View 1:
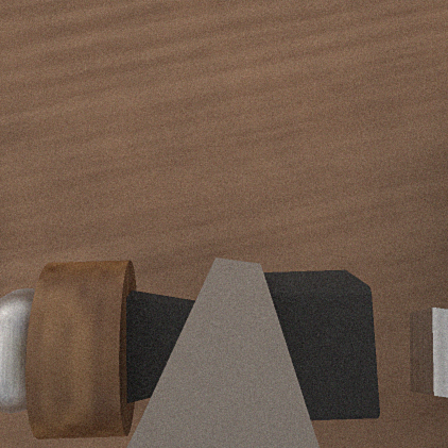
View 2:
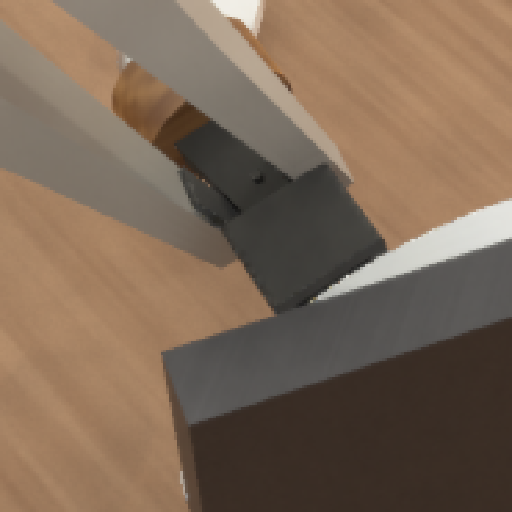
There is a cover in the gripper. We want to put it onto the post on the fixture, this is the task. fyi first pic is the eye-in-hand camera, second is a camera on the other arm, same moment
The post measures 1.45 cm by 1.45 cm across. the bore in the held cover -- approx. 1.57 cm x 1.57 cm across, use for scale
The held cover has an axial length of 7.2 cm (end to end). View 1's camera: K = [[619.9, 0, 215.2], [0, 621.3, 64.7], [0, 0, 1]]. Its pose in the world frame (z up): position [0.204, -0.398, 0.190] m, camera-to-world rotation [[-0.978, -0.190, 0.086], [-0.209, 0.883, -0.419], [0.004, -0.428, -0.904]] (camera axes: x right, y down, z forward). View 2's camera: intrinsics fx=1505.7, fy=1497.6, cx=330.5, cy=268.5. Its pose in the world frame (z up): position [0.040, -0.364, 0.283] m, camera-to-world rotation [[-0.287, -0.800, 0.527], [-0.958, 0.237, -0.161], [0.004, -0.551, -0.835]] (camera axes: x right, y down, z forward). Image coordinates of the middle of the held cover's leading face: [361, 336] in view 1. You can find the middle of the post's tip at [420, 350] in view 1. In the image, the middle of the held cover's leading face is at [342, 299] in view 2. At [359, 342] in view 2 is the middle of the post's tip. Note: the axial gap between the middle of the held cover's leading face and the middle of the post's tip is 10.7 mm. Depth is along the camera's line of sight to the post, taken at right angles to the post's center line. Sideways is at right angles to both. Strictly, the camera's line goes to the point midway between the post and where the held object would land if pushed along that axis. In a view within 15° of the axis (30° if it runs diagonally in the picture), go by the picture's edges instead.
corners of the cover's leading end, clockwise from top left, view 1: [345, 268], [371, 286], [381, 421], [352, 380]
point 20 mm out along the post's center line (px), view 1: [316, 335]
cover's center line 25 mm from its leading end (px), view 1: [234, 340]
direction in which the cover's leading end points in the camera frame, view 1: [1.00, -0.03, 0.01]
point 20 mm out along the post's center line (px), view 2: [317, 252]
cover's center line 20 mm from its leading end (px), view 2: [287, 220]
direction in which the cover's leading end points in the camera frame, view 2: [0.50, 0.72, -0.48]
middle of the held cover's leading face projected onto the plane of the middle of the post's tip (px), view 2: [365, 348]
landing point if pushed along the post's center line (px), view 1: [416, 344]

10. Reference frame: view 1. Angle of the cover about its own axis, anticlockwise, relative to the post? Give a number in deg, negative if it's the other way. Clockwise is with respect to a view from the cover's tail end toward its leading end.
-15

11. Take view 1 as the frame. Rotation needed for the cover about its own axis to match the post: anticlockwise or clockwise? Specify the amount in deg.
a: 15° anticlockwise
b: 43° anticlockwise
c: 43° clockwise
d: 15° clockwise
a

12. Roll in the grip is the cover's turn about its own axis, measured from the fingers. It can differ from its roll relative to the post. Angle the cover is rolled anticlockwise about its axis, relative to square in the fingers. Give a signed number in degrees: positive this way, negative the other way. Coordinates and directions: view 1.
+14

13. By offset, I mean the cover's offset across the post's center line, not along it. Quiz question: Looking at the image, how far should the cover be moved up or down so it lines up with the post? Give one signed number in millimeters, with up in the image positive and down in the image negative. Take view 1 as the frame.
-1.0 mm

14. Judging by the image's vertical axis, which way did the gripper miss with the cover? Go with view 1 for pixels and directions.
Up

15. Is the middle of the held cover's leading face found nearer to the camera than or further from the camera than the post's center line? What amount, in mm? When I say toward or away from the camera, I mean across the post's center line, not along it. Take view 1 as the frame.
2.8 mm further
